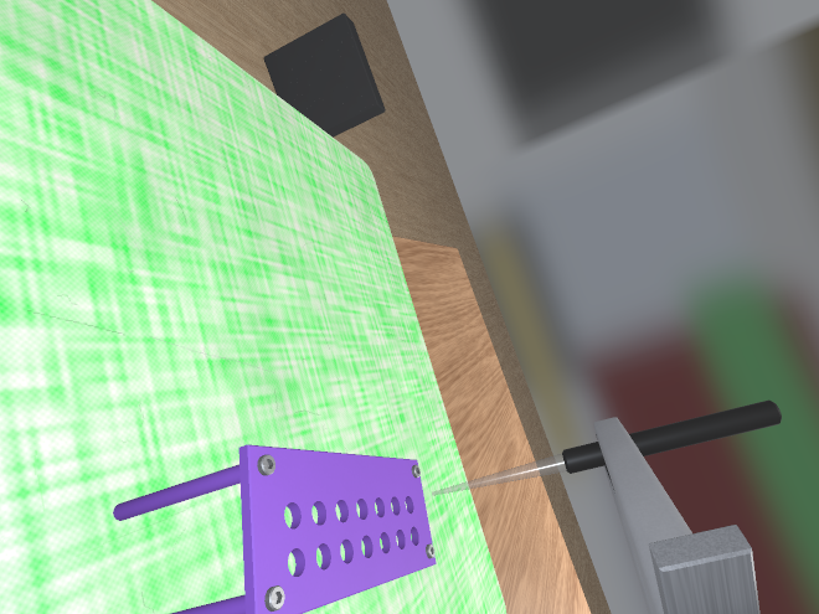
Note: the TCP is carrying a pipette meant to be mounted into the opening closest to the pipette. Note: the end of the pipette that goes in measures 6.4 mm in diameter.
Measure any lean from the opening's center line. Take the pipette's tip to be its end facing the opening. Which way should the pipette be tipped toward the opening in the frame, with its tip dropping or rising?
dropping

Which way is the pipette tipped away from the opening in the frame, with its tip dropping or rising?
rising

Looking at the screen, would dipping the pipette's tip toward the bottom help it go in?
Yes

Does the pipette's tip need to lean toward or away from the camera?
It needs to lean away from the camera.
